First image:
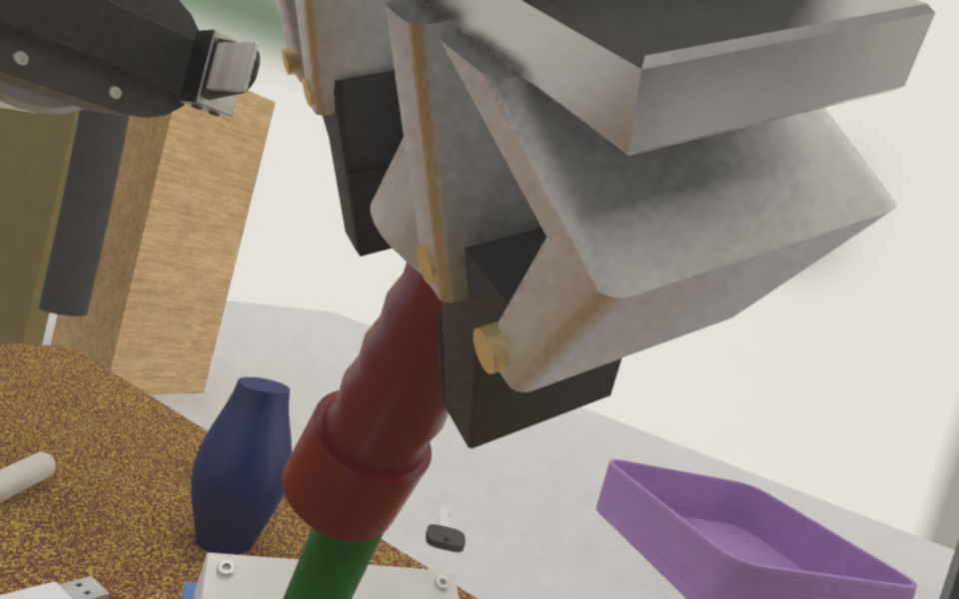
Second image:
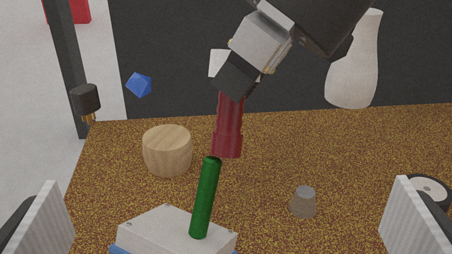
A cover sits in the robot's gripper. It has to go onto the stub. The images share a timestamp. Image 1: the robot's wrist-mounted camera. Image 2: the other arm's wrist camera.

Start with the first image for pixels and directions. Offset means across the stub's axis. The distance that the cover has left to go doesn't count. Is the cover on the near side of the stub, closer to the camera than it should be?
Yes
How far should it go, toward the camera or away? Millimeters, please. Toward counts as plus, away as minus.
-7 mm
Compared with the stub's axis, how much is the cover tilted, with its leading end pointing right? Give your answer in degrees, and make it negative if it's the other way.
-6
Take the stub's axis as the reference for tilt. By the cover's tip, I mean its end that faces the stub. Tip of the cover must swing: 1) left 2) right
2
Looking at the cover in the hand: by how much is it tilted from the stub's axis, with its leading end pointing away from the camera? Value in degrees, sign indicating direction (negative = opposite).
-2
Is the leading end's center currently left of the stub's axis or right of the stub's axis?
left
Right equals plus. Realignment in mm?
5 mm
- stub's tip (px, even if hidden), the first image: (366, 488)
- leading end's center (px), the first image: (340, 491)
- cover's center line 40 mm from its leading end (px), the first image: (429, 339)
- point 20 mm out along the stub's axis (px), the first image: (397, 420)
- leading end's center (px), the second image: (225, 154)
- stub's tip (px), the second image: (213, 158)
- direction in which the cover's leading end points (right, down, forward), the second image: [-0.11, 0.98, 0.14]
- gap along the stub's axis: 4 mm
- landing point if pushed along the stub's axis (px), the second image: (224, 159)
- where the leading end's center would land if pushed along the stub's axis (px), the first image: (335, 504)
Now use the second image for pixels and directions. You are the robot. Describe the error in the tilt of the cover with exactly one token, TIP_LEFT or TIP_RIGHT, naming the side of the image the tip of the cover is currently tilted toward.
TIP_RIGHT
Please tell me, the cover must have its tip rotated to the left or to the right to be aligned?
To the left.
